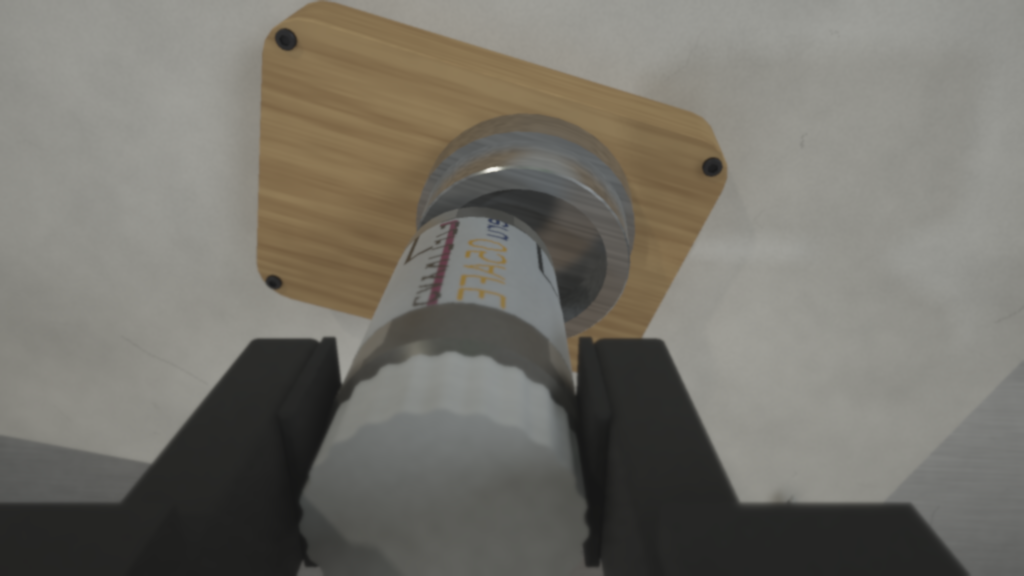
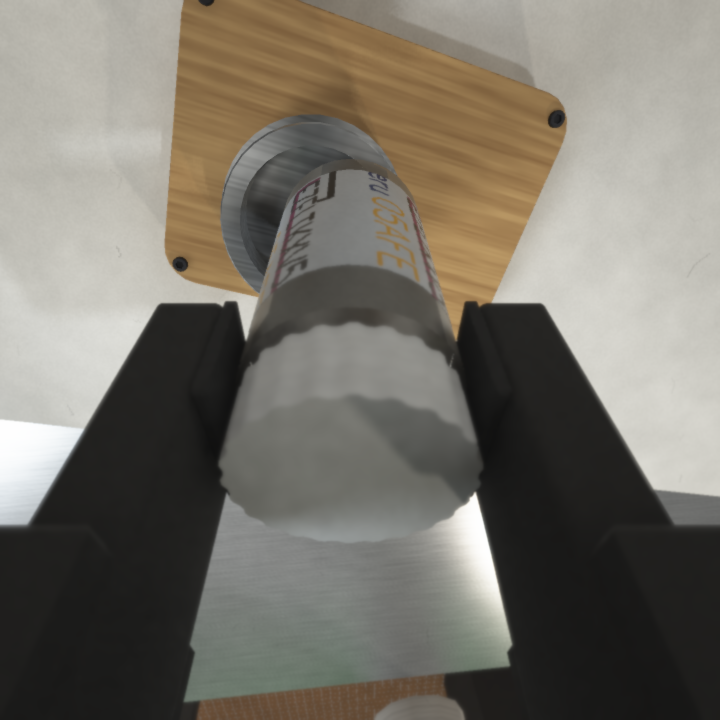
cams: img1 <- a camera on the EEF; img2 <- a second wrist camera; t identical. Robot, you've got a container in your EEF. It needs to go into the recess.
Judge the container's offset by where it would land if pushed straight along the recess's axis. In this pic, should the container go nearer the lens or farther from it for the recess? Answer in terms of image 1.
Nearer
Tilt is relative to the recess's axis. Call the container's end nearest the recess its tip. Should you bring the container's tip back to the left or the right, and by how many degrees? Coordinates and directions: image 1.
The right, 2°
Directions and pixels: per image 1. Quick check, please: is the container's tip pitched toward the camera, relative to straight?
No
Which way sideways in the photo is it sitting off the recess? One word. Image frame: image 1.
left
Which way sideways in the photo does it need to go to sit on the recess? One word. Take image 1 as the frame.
right
